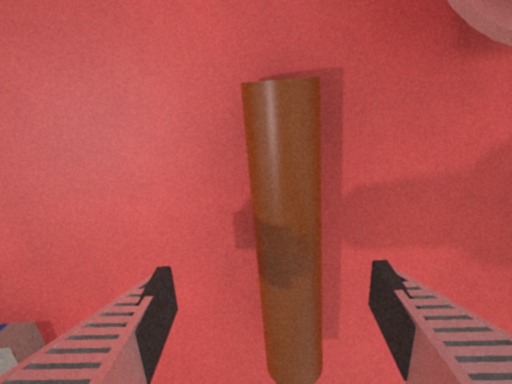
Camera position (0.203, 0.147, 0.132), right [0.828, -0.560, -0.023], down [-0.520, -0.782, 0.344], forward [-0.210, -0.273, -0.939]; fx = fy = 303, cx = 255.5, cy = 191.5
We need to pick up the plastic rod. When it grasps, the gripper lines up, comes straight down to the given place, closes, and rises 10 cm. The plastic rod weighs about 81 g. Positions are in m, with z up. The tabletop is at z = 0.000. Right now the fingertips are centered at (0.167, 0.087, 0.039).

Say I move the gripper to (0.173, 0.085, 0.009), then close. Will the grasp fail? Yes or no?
No
